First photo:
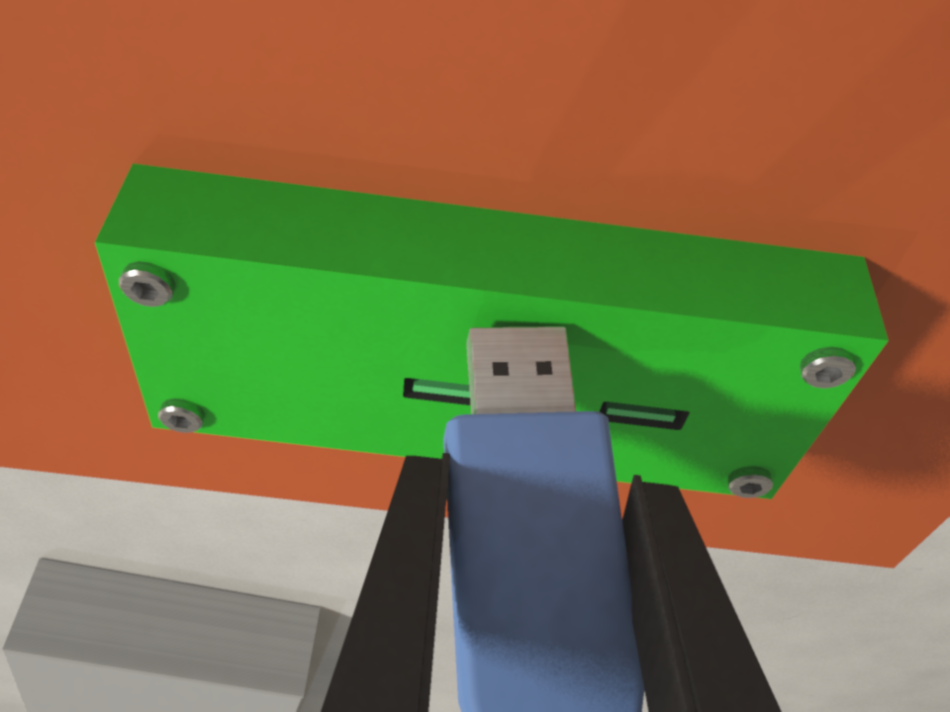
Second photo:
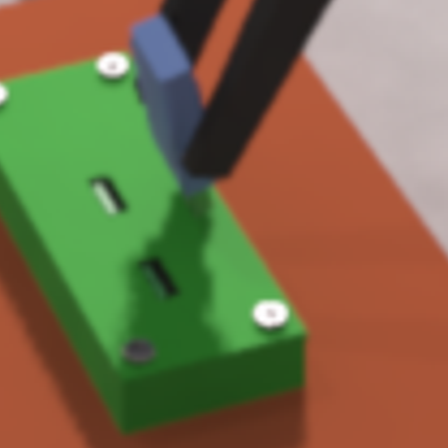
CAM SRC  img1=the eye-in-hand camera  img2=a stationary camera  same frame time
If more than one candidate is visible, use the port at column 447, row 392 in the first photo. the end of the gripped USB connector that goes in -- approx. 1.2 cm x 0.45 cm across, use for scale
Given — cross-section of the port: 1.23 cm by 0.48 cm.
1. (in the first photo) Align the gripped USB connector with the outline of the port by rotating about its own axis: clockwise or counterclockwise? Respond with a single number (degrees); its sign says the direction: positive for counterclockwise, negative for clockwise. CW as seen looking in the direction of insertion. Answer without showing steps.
0
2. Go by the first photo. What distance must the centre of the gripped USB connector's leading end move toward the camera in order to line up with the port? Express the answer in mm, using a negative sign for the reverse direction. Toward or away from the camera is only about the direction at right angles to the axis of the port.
-15.5
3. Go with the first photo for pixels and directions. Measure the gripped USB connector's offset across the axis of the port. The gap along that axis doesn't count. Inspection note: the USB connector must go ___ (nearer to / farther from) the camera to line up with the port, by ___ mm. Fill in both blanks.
Farther from, 15.5 mm
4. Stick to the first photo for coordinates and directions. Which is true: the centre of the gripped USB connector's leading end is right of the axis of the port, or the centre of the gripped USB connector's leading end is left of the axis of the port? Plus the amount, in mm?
Right, 8.3 mm
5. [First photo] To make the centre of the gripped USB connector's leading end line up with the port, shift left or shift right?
Left
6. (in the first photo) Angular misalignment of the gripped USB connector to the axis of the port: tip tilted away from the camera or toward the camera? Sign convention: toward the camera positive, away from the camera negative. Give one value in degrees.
14
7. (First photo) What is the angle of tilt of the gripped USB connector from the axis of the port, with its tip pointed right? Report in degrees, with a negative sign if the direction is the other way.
-8
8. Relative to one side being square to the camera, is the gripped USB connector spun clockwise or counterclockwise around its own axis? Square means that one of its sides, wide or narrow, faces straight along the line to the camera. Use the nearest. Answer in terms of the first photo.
Clockwise
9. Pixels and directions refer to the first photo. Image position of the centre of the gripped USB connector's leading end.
[515, 334]
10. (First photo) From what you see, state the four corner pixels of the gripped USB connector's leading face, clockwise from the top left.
[469, 326], [566, 325], [559, 341], [466, 342]
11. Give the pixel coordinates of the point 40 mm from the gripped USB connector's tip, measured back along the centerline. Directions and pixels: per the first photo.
[548, 672]
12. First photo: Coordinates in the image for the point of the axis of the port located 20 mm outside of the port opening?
[433, 520]
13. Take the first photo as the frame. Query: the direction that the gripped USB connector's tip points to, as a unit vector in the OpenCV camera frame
[-0.07, -0.91, 0.42]
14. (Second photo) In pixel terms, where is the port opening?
[109, 194]
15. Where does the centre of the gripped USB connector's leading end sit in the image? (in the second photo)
[193, 193]
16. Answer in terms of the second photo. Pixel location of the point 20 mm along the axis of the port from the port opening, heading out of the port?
[109, 119]
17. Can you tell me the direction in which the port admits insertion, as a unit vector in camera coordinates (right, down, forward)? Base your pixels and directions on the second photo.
[0.02, 0.83, 0.55]
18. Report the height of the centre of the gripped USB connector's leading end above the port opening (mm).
1.5 mm
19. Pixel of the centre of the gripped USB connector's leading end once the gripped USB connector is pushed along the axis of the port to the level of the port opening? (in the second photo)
[193, 198]
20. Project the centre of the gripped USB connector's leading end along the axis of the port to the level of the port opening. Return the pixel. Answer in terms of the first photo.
[516, 325]
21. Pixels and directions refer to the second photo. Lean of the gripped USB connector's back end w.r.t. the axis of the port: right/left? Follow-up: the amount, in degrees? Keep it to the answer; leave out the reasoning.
Left, 9°
